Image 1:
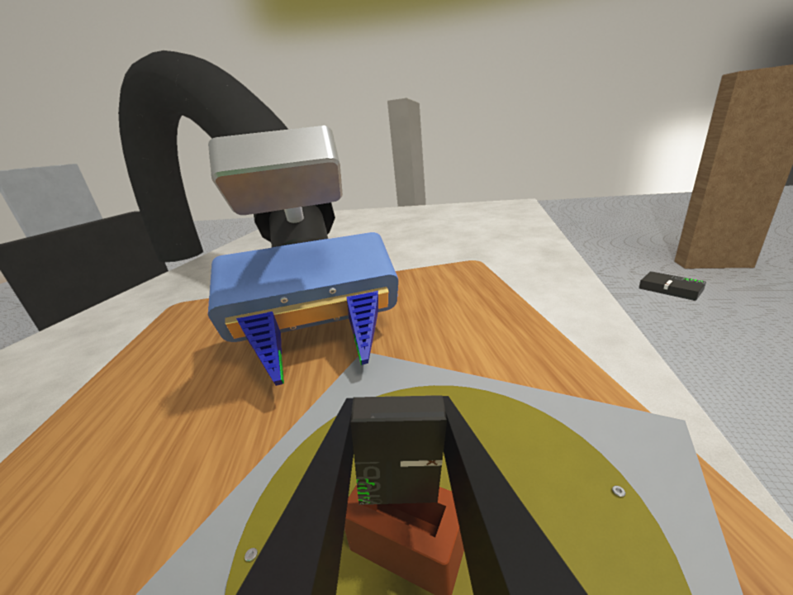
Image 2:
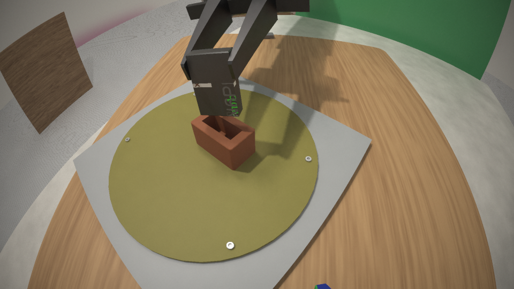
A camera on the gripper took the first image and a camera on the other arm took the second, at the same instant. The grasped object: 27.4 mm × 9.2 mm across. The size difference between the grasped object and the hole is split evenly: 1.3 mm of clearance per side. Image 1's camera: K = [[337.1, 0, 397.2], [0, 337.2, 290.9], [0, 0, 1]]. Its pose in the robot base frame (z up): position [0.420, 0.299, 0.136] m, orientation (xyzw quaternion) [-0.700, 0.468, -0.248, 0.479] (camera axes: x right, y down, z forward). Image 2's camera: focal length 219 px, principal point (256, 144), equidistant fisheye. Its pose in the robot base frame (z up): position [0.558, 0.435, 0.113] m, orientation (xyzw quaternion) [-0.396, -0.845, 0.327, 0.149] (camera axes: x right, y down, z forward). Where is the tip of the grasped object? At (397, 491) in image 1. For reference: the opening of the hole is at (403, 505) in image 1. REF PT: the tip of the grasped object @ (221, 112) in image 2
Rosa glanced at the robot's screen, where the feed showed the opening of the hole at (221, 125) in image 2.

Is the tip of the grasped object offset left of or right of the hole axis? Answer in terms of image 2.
Right
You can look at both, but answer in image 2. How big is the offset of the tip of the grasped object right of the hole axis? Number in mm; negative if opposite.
1.6
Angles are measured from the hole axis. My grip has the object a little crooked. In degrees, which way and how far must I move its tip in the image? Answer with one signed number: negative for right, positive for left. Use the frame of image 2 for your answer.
3°
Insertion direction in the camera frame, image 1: [0.10, 0.90, 0.42]
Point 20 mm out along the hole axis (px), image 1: (397, 468)
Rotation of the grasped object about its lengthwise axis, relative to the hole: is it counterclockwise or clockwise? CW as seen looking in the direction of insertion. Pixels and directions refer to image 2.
Counterclockwise
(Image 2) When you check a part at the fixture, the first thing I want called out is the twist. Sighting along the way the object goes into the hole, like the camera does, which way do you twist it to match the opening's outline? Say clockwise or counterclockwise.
clockwise
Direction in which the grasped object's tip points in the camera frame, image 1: [0.00, 0.87, 0.50]
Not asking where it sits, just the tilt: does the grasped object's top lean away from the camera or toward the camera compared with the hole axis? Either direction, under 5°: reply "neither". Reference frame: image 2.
Away
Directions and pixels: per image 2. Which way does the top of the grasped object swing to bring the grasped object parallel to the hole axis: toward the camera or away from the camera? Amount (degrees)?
7° toward
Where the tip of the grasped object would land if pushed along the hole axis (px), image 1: (400, 509)
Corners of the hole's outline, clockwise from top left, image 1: (376, 478), (446, 506), (435, 537), (361, 504)
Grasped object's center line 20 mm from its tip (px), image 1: (398, 456)
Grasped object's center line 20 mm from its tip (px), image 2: (216, 86)
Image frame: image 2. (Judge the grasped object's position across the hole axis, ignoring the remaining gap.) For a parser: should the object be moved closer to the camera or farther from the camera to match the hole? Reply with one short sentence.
It should be moved closer to the camera.
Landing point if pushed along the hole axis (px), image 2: (223, 124)
